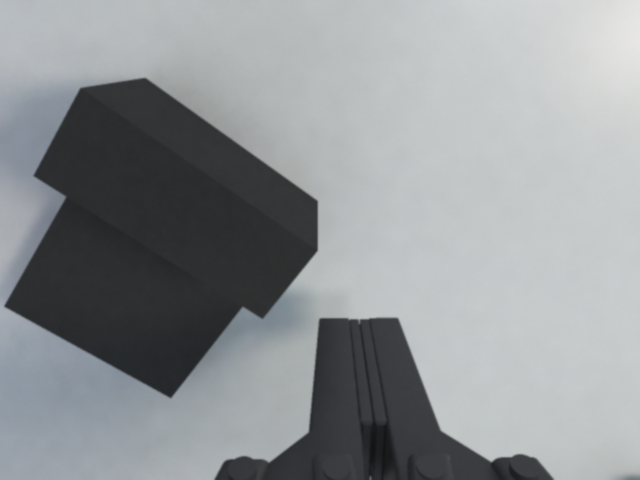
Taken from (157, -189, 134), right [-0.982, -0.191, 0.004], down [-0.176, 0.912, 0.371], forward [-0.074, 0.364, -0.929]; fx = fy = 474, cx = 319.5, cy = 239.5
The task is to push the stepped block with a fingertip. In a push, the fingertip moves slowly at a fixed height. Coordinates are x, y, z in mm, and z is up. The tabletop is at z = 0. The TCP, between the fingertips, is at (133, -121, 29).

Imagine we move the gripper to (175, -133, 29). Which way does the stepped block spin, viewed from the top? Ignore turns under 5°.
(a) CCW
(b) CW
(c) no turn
c
